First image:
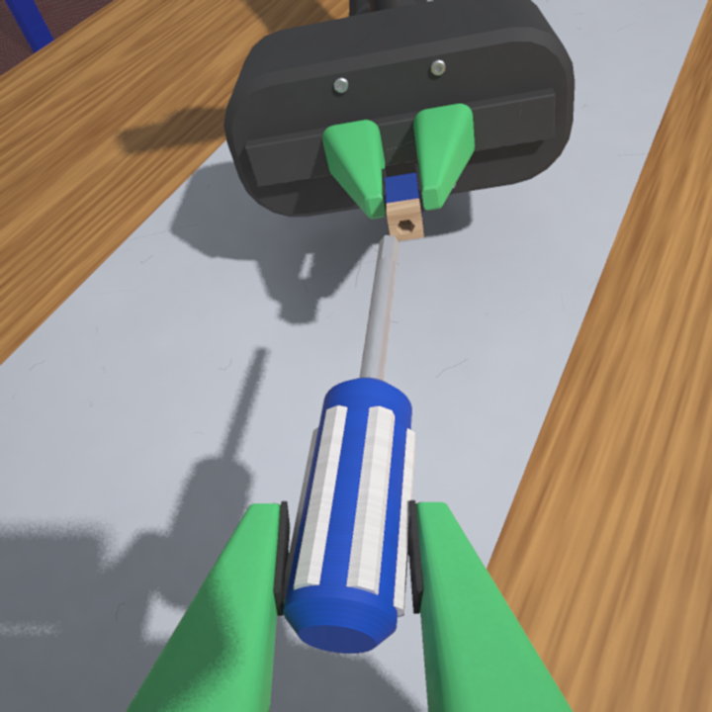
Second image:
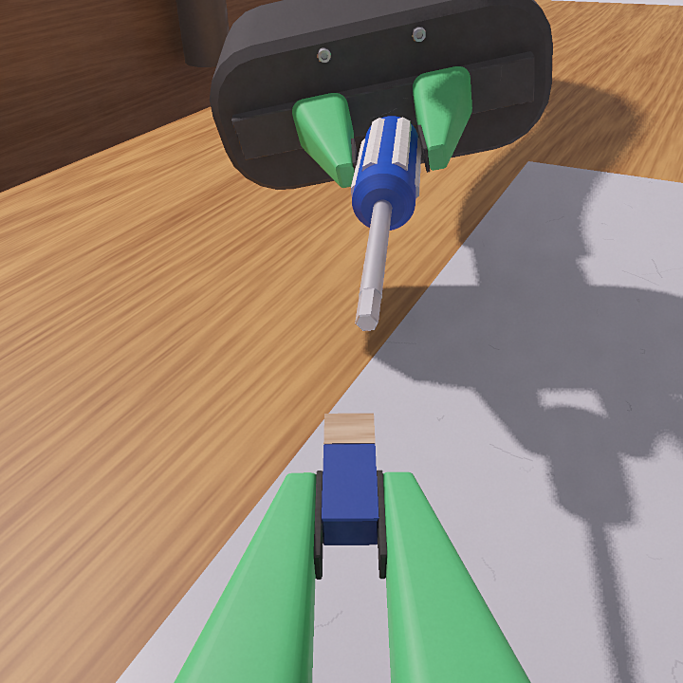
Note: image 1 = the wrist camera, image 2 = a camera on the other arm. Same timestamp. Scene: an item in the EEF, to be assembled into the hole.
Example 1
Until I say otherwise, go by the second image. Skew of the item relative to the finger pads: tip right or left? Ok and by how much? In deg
7° left
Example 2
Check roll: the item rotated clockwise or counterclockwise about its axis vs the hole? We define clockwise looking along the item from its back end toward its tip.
clockwise
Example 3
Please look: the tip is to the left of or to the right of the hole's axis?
right
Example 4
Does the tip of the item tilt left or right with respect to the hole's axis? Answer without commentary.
left
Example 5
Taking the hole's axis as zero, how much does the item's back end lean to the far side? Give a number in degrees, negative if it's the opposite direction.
3
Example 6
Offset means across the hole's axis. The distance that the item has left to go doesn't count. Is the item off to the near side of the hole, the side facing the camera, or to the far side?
near
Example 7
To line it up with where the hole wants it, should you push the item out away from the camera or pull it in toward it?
Push out
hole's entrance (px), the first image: [405, 227]
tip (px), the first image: [389, 241]
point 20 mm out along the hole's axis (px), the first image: [408, 266]
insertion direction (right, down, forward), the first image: [0.00, -0.68, 0.73]
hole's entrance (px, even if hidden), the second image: [349, 427]
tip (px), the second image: [366, 323]
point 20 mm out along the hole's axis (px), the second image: [348, 359]
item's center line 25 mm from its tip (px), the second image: [375, 261]
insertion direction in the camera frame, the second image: [0.01, 0.68, -0.73]
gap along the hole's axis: 0.0214 m
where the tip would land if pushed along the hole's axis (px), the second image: [369, 396]
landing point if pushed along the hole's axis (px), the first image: [387, 200]
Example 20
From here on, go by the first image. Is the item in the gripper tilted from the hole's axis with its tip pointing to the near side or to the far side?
near side
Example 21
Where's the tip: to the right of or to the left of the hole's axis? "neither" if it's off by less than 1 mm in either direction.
left
